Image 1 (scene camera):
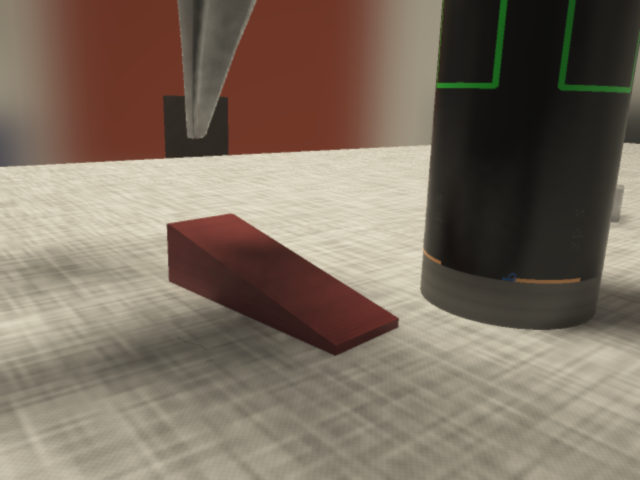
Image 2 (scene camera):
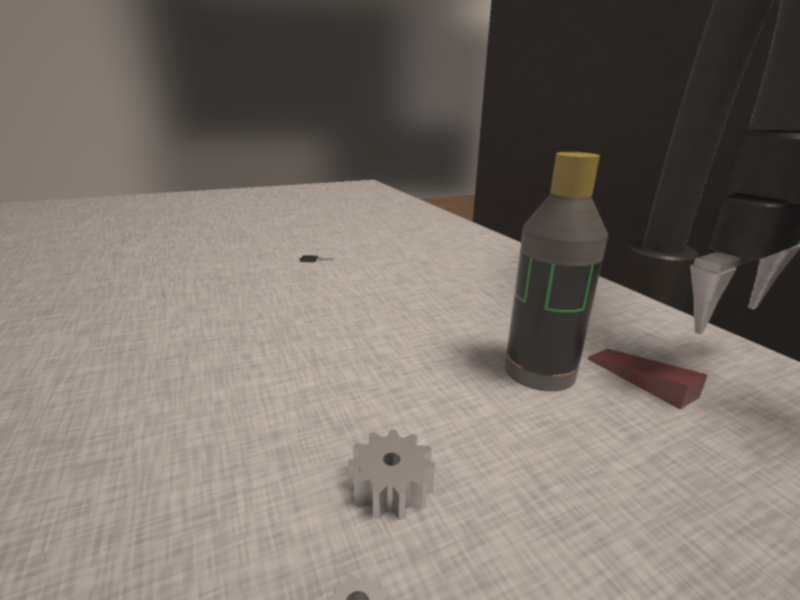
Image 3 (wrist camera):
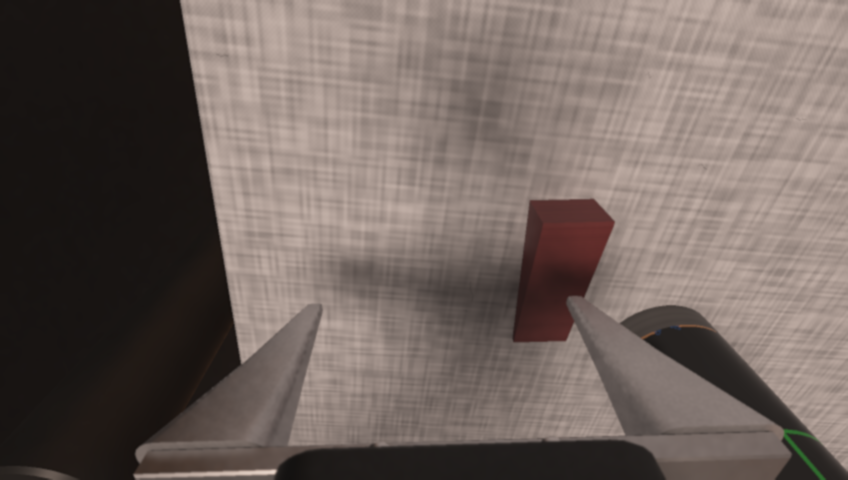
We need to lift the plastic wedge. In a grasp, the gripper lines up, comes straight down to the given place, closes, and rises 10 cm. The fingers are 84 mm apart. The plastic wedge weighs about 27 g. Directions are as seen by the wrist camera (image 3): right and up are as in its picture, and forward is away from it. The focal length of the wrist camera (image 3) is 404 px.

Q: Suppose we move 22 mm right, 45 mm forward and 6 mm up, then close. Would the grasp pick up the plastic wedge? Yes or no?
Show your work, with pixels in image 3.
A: Open fingertips: (396, 276) and (580, 271)
Their height above the table: 11 mm
Way in: a finger hits the plastic wedge at (591, 273).
Answer: No

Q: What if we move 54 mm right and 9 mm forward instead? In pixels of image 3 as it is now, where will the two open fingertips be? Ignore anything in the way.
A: (477, 303) and (706, 297)

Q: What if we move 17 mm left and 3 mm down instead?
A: (273, 314) and (518, 308)

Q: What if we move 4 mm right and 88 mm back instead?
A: (179, 424) and (843, 404)
